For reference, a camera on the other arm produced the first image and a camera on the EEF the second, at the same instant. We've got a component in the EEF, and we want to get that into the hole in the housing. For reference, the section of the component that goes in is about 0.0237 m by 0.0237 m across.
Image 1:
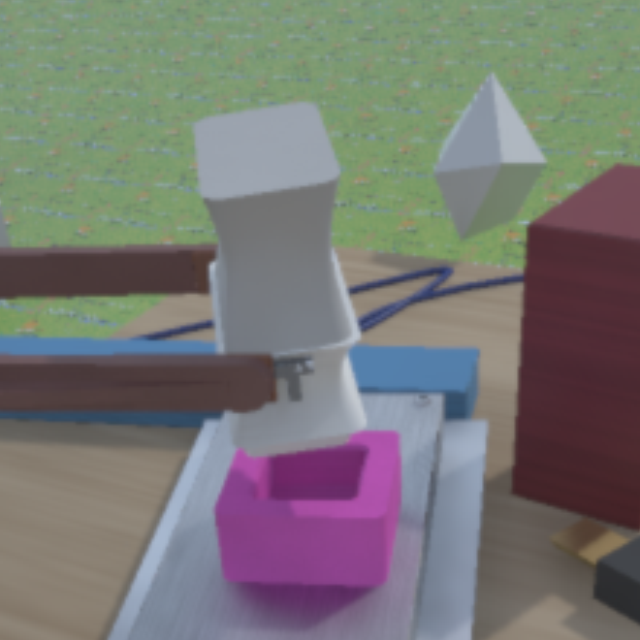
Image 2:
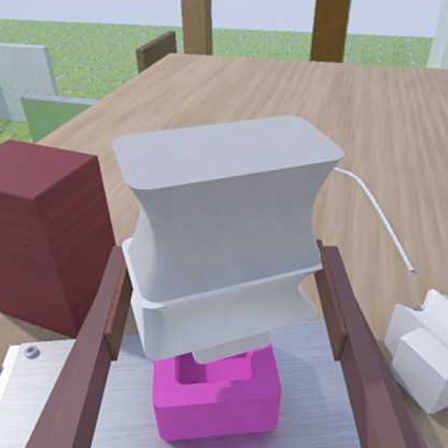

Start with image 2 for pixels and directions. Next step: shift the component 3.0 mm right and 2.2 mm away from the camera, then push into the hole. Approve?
Not yet. That move goes the wrong way. Tilt the component's rear end 2.1° left, pivoting on its tip. Turn it 14.6° clockwise, as seen from its rear end. Move the component 3.0 mm left and 2.2 mm away from the camera. Then push it straight in.
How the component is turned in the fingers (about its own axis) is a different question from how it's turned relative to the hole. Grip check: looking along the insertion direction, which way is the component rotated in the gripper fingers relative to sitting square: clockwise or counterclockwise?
Counterclockwise
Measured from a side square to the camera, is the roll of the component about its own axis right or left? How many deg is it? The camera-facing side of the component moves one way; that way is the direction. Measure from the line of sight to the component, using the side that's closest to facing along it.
20.9° right
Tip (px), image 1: (294, 425)
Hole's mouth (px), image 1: (310, 470)
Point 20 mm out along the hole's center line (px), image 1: (304, 393)
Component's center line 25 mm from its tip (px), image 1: (282, 322)
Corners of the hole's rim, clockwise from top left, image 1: (269, 445), (366, 445), (354, 498), (251, 496)
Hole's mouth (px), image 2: (213, 349)
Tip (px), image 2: (222, 327)
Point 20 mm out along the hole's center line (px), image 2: (211, 307)
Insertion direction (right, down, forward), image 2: [0.01, 0.80, 0.60]
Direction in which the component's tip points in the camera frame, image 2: [-0.02, 0.78, 0.62]
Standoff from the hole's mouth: 13.4 mm
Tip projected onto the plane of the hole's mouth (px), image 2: (222, 354)
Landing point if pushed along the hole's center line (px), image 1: (298, 477)
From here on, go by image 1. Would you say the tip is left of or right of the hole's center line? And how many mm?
2.9 mm left
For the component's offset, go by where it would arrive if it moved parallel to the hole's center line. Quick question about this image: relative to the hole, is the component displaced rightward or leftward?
It's displaced leftward.
